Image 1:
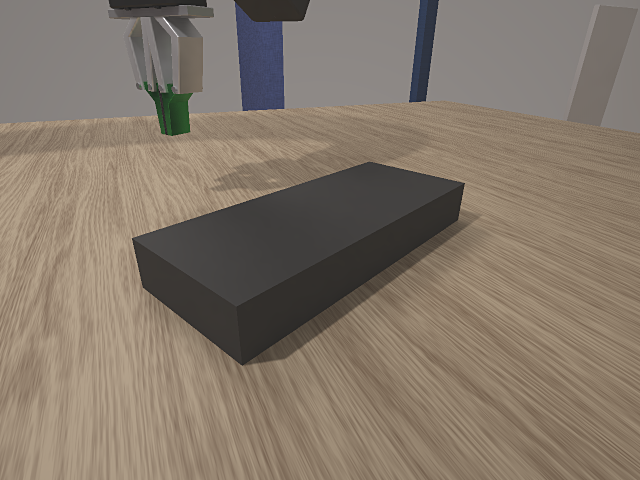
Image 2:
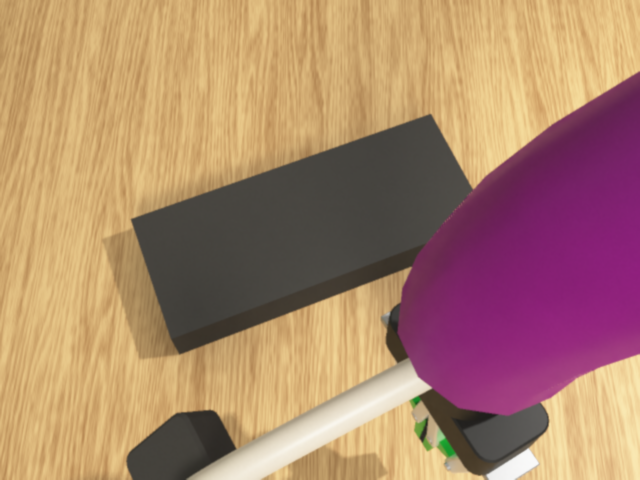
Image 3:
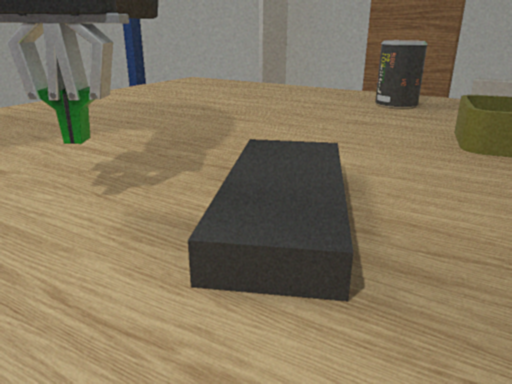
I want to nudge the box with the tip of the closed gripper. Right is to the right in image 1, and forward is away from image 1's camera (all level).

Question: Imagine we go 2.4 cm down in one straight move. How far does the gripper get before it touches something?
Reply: All the way
